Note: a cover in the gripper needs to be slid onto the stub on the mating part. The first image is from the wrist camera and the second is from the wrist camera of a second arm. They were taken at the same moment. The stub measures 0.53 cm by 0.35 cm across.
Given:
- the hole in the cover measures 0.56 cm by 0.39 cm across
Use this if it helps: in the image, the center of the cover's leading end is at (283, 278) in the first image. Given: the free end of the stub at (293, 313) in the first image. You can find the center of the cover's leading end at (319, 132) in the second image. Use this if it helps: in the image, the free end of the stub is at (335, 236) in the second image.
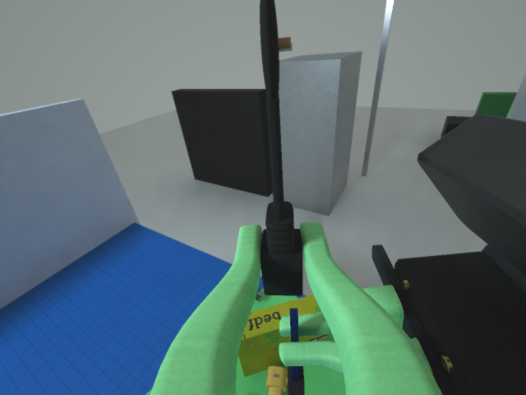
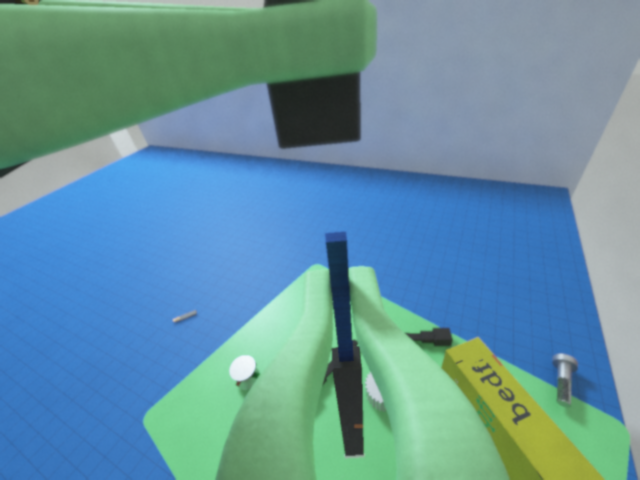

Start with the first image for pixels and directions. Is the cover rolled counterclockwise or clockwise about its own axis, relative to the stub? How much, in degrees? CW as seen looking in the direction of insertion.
1 degree clockwise
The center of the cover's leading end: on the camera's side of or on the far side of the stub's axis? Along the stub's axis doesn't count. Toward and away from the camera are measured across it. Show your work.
The first image: leading end at (283, 278), stub at (293, 313)
The second image: leading end at (319, 132), stub at (335, 236)
Let g be the gap along the axis, d the offset away from the first image's camera, and s the offset to the right in the first image
s ≈ -3.6 mm
In the first image it looks 12.0 mm out along the axis: 0.54 g + 0.84 d + 0.02 s = 12.0
In the second image it looks 21.2 mm out along the axis: 0.78 g + 0.01 d - 0.63 s = 21.2
Solving: g = 24.3 mm, d = -1.2 mm
So: camera's side
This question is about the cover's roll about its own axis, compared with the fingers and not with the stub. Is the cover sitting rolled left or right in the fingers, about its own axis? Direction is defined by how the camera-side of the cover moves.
left
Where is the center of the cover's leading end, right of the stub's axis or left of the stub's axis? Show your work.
Leading end at (283, 278), stub at (293, 313)
Gap along the axis ≈ 24.4 mm
Pushed straight on, it lands at (285, 316)
Its miss has a component of 8.3 px left
Scale that way ≈ 2.32 px/mm
Offset = 8.3 / 2.32 = 3.6 mm
So: left
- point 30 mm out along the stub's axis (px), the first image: (292, 264)
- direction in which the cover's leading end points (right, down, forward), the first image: [0.08, 0.85, 0.52]
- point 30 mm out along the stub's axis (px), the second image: (325, 108)
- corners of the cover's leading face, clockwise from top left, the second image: (285, 125), (354, 118), (361, 141), (278, 150)
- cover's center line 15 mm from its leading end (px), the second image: (310, 45)
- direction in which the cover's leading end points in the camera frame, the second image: [0.10, 0.77, 0.63]
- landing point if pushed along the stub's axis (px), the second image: (329, 228)
